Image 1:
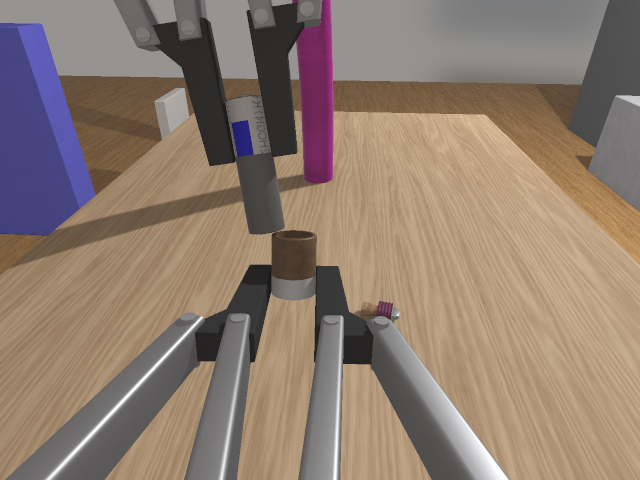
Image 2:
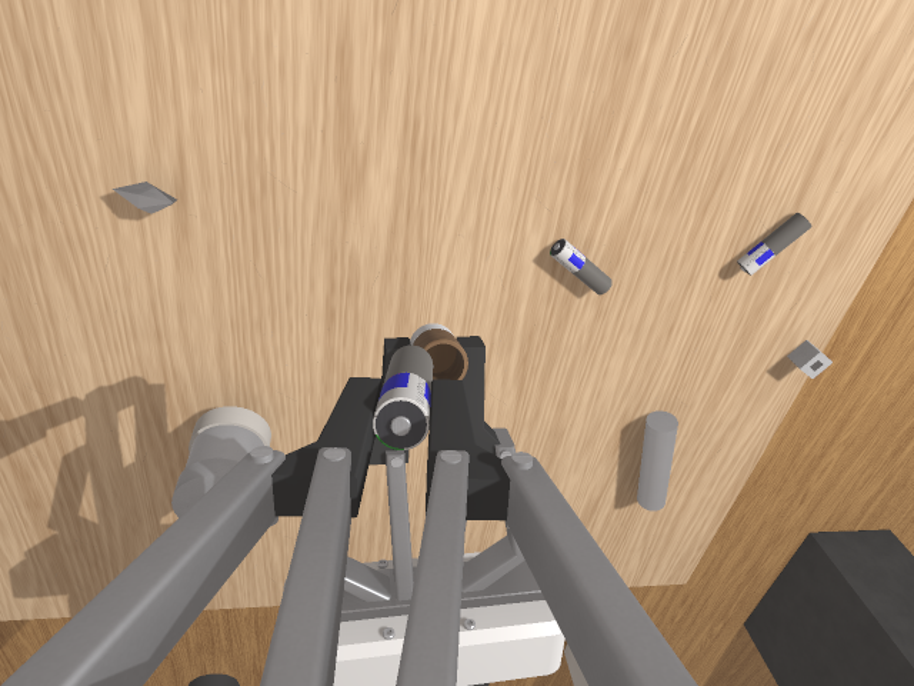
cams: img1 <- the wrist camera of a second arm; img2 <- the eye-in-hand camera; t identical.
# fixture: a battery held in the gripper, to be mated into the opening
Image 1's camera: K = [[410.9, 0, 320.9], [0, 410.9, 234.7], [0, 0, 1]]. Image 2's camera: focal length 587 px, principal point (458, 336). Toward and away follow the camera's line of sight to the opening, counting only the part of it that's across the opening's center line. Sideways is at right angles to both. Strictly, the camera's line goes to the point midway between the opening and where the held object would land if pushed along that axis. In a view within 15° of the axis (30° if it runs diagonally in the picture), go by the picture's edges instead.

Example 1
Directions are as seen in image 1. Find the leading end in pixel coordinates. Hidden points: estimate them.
(267, 230)
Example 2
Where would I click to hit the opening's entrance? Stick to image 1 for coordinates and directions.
(294, 234)
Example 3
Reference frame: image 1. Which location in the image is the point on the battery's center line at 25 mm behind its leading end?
(256, 166)
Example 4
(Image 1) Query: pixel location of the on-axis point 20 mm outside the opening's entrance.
(294, 183)
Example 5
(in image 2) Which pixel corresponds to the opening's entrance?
(442, 365)
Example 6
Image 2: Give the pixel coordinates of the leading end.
(411, 365)
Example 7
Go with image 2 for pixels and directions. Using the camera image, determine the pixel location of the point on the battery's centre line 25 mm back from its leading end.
(407, 391)
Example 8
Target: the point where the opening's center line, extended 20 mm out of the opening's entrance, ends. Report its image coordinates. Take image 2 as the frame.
(453, 384)
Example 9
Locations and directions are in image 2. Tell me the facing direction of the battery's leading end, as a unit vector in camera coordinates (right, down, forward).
[-0.02, -0.25, 0.97]
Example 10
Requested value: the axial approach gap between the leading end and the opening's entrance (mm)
1
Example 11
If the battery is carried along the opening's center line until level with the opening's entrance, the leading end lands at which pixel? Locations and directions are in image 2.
(411, 364)
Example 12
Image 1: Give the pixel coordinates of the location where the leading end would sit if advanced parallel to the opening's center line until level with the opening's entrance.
(267, 233)
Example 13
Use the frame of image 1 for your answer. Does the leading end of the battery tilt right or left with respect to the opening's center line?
Right
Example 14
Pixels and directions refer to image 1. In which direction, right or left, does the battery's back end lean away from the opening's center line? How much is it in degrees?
9° left
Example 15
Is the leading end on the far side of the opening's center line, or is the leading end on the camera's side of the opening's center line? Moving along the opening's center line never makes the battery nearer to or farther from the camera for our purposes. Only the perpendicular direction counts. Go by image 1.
Far side
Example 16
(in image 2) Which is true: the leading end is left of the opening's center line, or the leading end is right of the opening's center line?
Left
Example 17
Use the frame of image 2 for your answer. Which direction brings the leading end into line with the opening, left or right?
Right
